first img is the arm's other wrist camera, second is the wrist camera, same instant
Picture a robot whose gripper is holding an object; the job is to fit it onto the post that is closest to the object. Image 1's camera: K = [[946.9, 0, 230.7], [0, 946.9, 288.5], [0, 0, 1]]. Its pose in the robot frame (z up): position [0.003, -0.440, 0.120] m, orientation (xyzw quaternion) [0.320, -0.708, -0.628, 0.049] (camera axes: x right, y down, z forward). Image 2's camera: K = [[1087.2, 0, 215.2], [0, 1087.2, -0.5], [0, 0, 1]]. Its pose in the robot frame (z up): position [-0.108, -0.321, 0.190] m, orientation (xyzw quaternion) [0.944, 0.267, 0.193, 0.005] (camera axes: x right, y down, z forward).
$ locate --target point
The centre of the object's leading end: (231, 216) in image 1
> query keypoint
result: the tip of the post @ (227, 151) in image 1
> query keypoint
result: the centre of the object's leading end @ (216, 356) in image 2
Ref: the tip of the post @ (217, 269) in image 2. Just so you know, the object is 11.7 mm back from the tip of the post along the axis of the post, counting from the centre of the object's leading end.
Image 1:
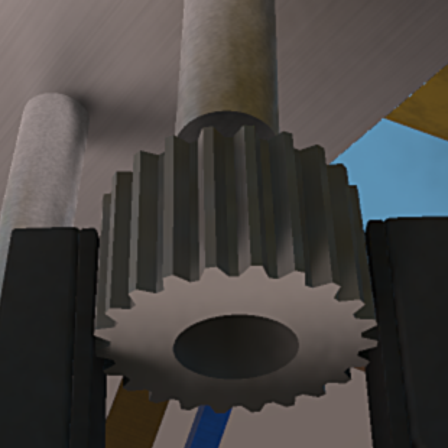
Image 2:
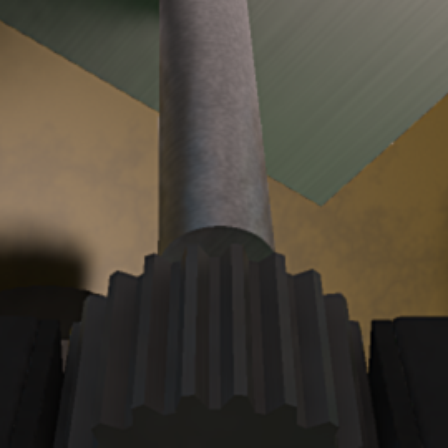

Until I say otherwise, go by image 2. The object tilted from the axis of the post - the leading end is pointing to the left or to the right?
right

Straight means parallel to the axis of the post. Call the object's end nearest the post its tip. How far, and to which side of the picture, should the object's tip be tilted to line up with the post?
2° to the left

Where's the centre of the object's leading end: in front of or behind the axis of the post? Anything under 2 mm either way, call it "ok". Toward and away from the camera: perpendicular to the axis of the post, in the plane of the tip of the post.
ok

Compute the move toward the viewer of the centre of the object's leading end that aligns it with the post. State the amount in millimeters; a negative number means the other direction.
0

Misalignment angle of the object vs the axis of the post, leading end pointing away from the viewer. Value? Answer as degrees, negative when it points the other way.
5

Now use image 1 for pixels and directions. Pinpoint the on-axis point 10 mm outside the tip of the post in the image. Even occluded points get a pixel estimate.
(225, 208)

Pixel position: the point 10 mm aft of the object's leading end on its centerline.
(233, 284)

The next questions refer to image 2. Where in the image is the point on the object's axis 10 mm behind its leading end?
(216, 435)

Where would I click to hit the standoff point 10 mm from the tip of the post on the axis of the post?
(221, 340)

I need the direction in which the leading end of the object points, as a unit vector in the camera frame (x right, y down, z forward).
[0.00, -0.48, 0.88]

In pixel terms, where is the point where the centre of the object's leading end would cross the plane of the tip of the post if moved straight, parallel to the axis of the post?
(212, 271)

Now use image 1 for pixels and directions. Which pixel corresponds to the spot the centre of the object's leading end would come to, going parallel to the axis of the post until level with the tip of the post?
(231, 149)

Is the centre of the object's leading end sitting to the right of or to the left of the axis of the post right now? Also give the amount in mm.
right, 1 mm

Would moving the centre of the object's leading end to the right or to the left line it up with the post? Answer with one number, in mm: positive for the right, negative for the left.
-1

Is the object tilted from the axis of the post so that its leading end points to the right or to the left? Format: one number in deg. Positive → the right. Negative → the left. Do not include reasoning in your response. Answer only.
-2

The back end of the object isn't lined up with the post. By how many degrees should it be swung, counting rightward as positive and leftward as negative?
-2°
